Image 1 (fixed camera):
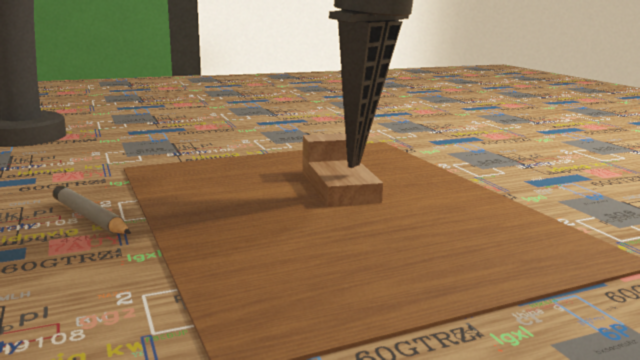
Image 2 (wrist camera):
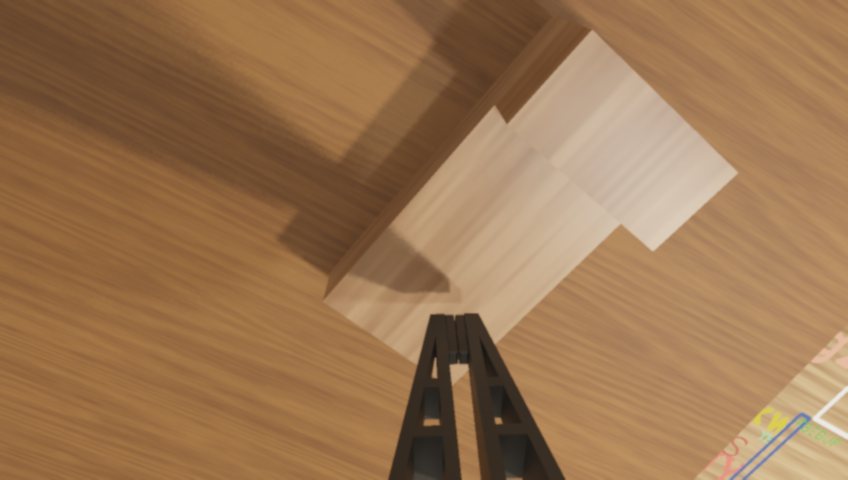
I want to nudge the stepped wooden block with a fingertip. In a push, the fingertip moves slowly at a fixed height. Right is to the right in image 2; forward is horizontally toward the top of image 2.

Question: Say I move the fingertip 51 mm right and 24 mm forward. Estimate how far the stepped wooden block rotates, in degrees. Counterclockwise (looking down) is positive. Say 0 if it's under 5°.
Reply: 0

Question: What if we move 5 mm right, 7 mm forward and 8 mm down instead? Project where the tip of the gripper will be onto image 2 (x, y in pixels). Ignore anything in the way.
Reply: (470, 282)
